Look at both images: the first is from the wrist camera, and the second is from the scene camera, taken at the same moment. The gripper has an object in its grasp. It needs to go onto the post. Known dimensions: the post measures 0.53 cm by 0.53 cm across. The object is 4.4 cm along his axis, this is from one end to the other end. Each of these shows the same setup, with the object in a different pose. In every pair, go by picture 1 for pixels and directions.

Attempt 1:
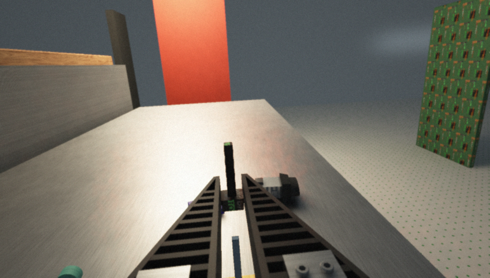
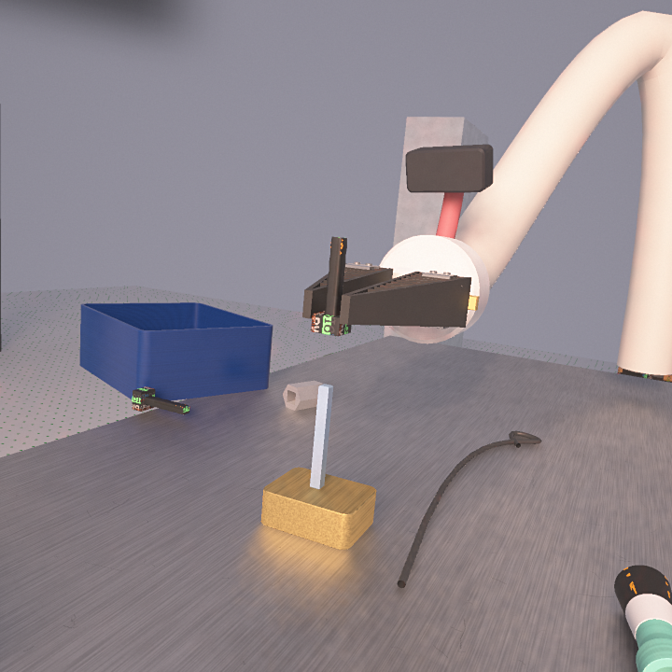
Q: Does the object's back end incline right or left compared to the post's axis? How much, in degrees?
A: 0°
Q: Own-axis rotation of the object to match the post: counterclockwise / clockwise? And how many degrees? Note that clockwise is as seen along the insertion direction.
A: 0°
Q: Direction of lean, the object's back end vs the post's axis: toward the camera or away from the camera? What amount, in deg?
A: 0°

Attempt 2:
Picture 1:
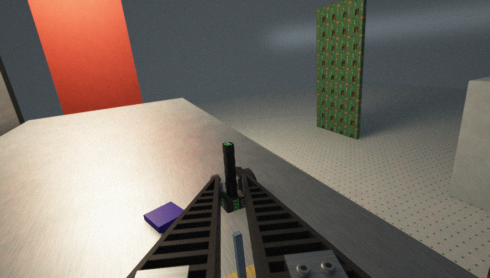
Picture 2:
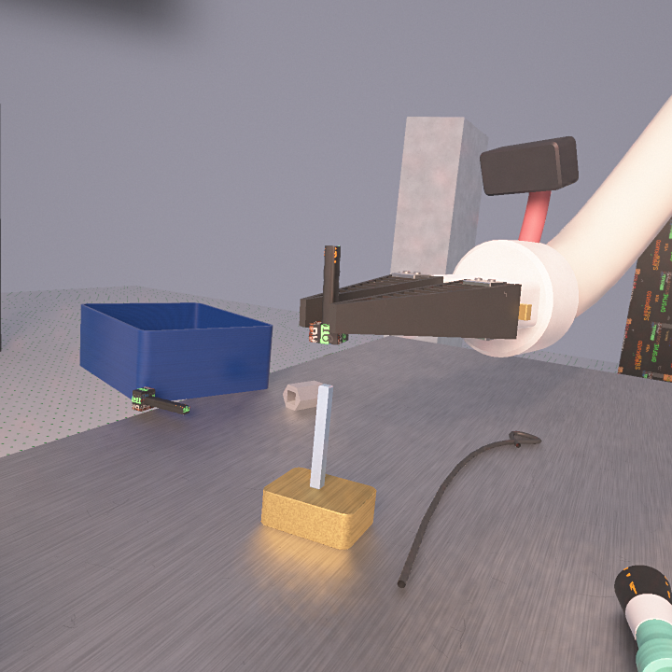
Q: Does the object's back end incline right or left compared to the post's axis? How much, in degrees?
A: Right, 2°
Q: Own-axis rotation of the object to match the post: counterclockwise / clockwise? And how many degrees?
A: Clockwise, 3°
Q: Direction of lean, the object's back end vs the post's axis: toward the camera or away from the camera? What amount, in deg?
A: Away, 2°

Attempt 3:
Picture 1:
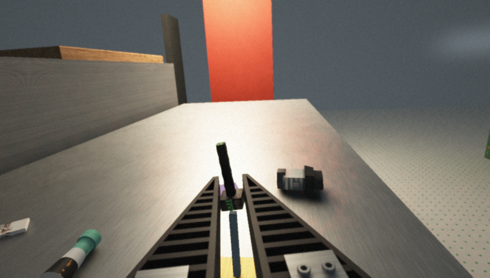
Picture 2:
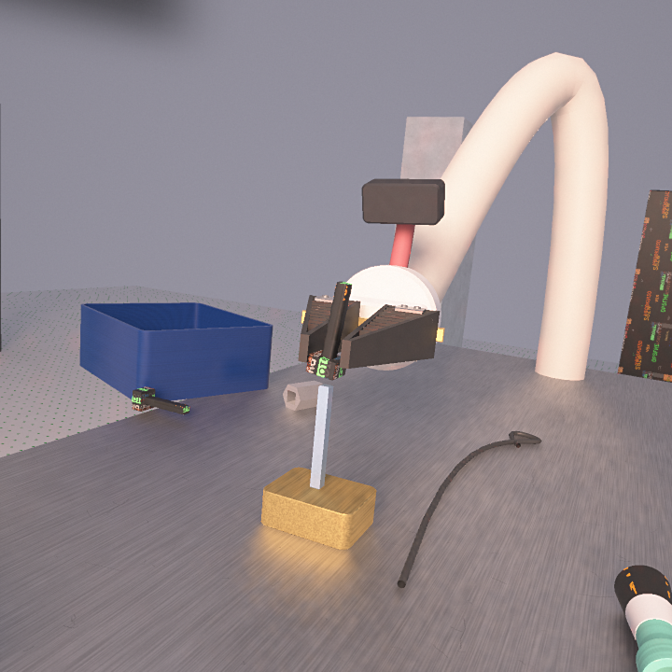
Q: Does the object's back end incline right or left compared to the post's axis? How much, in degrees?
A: Left, 7°
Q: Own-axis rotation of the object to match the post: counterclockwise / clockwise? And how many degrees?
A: 0°
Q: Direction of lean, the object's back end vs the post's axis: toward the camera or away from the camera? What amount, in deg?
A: Away, 1°

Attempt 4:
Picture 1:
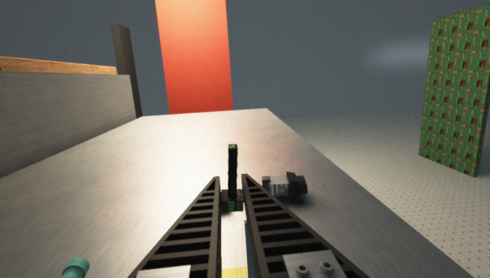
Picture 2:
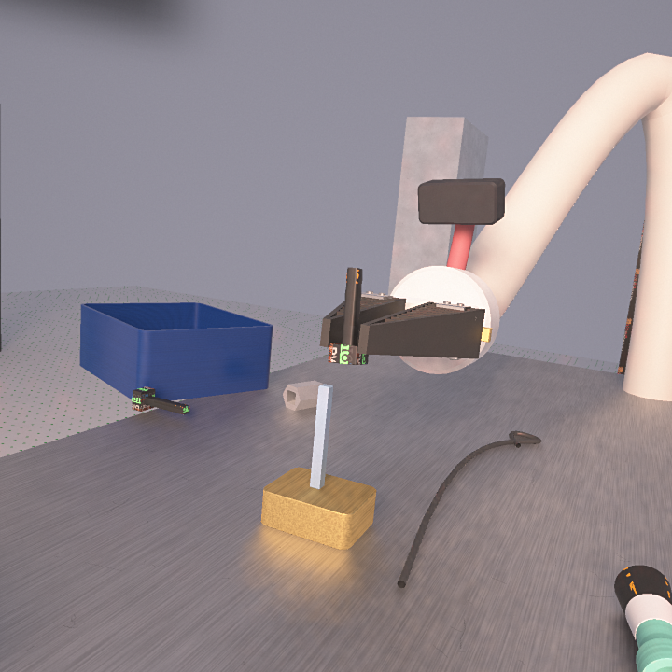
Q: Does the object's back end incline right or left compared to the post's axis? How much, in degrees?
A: Right, 5°
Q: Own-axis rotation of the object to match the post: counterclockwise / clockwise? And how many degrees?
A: 0°
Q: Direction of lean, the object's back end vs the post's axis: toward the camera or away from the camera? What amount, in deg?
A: Toward, 8°

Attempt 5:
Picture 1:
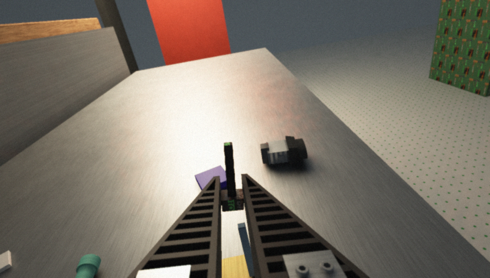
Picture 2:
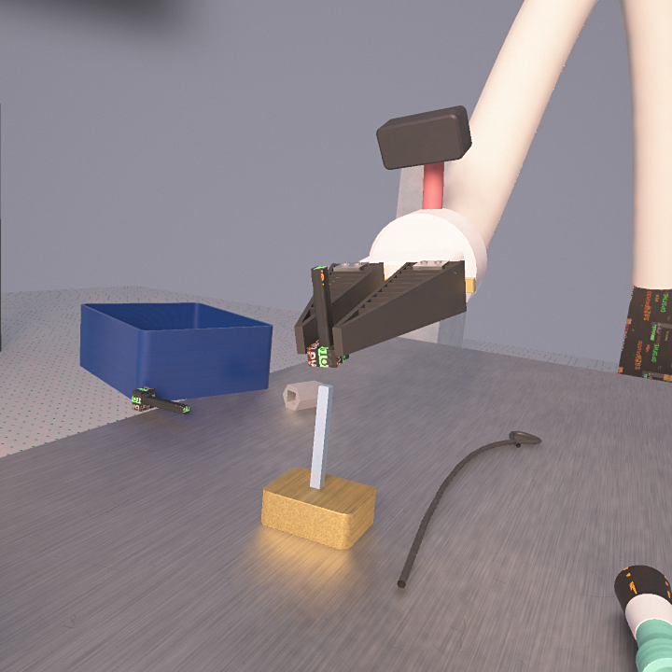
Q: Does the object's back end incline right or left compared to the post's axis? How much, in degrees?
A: Right, 8°
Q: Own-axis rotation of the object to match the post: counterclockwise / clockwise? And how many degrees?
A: Clockwise, 1°
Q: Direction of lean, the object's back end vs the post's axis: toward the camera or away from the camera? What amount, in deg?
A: Away, 10°

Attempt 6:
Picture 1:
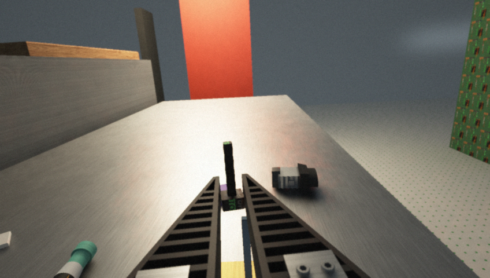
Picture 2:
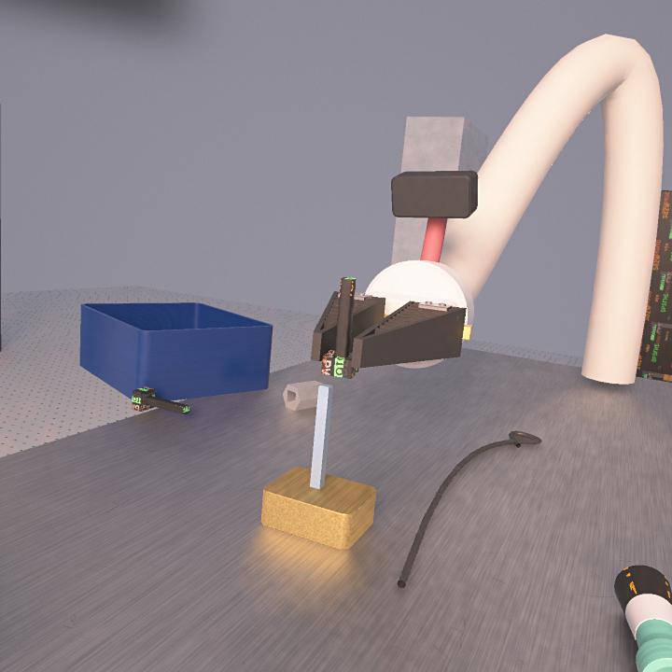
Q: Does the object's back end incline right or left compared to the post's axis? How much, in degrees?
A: 0°
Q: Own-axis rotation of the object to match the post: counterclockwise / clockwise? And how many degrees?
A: Clockwise, 10°
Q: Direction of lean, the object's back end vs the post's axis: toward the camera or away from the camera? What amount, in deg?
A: Away, 2°
